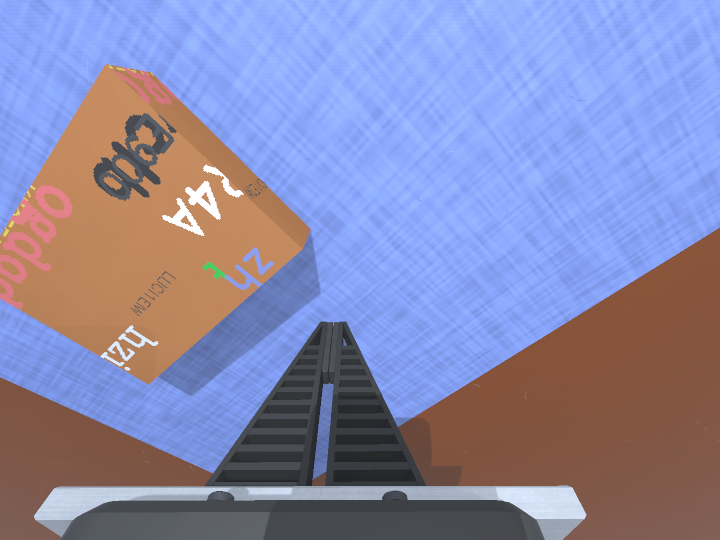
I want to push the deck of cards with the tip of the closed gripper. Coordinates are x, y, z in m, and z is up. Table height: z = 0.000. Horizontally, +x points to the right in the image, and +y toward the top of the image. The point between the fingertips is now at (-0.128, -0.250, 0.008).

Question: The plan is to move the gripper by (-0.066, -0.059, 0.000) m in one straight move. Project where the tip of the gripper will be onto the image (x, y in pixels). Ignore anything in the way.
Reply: (202, 424)

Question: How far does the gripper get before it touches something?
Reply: All the way
